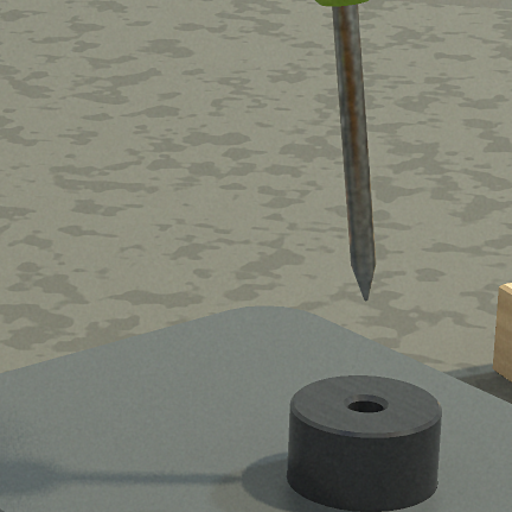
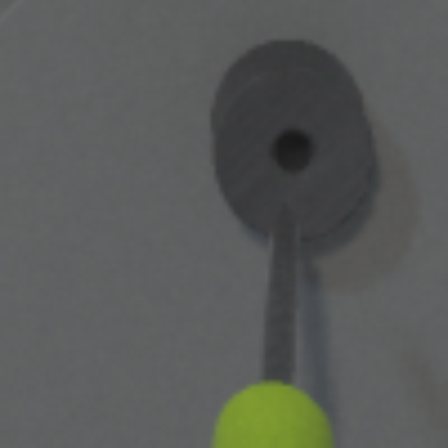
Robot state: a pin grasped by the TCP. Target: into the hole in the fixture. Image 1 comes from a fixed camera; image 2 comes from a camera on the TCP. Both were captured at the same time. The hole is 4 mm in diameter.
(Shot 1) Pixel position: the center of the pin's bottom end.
(366, 300)
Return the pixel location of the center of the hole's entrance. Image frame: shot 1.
(365, 403)
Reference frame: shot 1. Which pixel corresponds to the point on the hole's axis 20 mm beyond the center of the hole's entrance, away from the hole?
(375, 234)
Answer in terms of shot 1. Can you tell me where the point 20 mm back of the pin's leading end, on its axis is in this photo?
(353, 122)
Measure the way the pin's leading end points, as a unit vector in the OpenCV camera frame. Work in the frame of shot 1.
[0.12, 0.95, 0.30]
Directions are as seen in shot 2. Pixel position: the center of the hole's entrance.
(294, 154)
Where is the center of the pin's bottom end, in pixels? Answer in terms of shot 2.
(286, 206)
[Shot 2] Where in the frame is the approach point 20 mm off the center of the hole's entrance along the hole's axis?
(307, 235)
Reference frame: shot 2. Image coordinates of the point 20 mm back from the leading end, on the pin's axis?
(279, 329)
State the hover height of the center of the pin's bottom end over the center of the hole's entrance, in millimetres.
11.7
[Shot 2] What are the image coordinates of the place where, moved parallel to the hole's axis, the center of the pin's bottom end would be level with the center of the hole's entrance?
(279, 160)
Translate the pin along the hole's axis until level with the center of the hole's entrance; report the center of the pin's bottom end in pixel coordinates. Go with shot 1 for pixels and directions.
(360, 397)
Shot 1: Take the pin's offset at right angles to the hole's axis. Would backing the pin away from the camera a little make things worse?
Yes
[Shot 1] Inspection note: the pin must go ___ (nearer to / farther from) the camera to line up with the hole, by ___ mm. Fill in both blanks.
Nearer to, 1.5 mm
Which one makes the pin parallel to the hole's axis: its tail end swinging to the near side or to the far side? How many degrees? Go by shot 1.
4.9° to the near side
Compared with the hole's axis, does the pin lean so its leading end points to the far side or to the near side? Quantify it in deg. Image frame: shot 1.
4.9° to the near side
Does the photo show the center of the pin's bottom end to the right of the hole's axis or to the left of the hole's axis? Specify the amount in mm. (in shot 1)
0.6 mm left
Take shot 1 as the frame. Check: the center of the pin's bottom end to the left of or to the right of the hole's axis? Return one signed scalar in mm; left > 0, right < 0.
0.6
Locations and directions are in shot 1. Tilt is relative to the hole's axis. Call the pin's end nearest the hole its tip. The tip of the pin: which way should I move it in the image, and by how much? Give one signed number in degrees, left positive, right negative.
6.8°
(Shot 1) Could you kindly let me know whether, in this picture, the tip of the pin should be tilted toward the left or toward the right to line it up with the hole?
The tip should be tilted toward the left.
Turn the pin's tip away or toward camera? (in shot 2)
away
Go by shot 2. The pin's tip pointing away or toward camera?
toward
